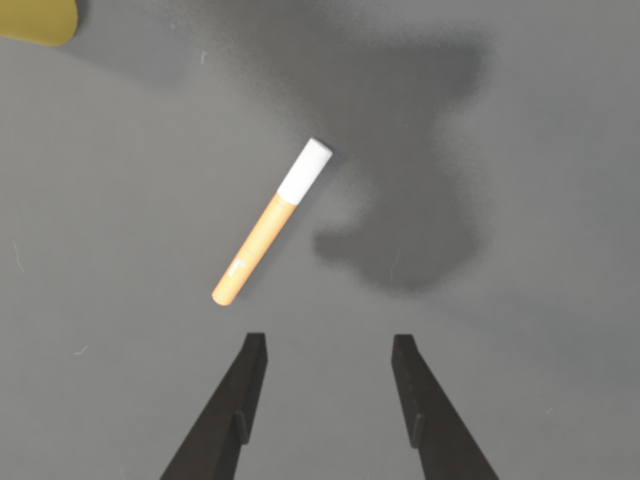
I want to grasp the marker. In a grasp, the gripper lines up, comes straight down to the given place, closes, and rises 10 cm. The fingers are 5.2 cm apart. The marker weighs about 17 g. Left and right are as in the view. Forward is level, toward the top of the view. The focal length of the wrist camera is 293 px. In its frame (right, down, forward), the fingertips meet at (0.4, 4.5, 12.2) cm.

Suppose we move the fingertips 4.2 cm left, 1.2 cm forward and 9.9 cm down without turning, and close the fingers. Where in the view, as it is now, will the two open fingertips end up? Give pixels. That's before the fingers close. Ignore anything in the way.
(233, 228) and (306, 228)

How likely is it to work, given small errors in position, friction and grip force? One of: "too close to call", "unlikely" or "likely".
too close to call

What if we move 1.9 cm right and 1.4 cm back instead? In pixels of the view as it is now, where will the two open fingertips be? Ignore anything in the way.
(312, 371) and (433, 373)

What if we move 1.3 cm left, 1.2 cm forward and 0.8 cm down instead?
(238, 311) and (360, 312)

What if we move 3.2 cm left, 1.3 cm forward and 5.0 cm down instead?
(225, 260) and (318, 261)

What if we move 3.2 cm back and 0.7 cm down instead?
(274, 385) and (382, 387)
